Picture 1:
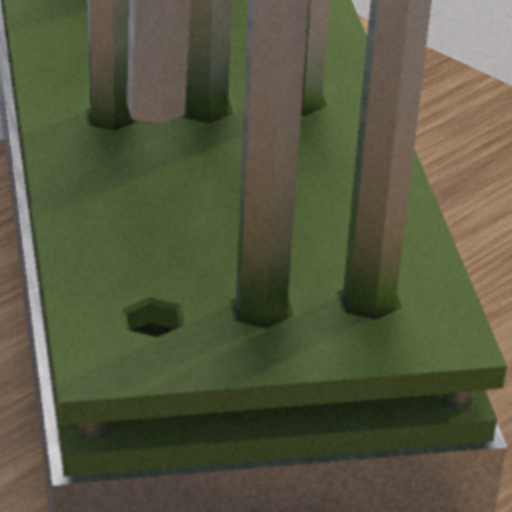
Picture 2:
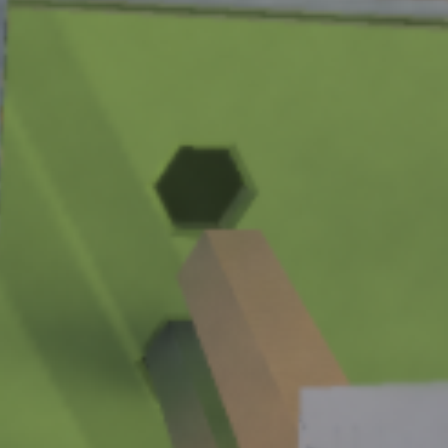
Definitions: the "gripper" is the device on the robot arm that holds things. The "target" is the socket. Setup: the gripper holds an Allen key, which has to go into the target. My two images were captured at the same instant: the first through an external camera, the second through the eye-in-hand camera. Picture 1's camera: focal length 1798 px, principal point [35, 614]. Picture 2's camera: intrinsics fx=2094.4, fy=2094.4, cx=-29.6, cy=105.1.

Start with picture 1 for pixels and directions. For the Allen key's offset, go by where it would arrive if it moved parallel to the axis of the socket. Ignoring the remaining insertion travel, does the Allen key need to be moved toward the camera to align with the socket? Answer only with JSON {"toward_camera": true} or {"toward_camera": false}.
{"toward_camera": false}

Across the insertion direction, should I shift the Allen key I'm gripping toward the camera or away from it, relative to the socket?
I should shift it away from the camera.

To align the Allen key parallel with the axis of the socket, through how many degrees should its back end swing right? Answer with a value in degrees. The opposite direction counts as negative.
-2

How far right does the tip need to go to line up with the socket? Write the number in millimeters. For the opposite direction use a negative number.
-0.3

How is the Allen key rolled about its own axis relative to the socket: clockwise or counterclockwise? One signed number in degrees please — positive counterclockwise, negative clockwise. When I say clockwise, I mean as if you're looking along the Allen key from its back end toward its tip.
3

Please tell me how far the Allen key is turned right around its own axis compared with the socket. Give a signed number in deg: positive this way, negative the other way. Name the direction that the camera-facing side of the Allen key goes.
3
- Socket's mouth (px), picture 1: [153, 317]
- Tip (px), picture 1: [155, 112]
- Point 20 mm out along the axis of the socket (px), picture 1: [153, 215]
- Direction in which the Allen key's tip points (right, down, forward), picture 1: [0.01, 0.70, 0.71]
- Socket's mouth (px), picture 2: [202, 189]
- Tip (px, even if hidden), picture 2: [230, 274]
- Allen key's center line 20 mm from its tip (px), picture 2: [262, 341]
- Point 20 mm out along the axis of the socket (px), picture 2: [225, 228]
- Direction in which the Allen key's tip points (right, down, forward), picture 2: [0.00, -0.17, 0.99]
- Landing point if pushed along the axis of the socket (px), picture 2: [183, 189]
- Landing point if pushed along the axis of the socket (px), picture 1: [154, 323]
